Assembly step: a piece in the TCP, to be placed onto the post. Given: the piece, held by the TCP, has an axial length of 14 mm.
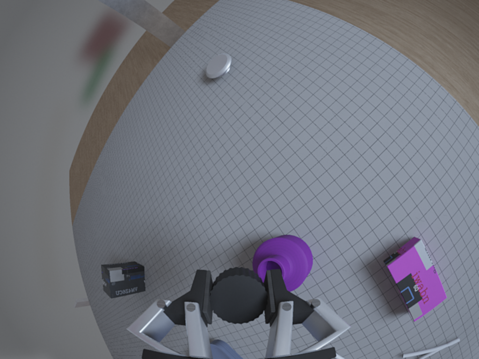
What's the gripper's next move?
Swing the piece's rear end 32° to the left and 2° toward the top of the picture, pivoting on its leading end. Shift the piece 2.4 mm to the left and 4.1 mm toward the bottom of the picture. Then push it straight on.
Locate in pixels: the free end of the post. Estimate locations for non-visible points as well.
(270, 272)
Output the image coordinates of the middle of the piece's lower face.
(238, 290)
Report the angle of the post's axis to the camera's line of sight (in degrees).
27
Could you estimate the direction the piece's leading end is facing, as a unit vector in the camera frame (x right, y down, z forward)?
[-0.02, 0.13, 0.99]
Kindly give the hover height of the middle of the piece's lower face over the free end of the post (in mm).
56.6
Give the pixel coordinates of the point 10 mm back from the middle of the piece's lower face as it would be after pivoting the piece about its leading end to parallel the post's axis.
(228, 296)
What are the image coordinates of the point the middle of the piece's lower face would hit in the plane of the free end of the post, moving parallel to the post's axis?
(273, 268)
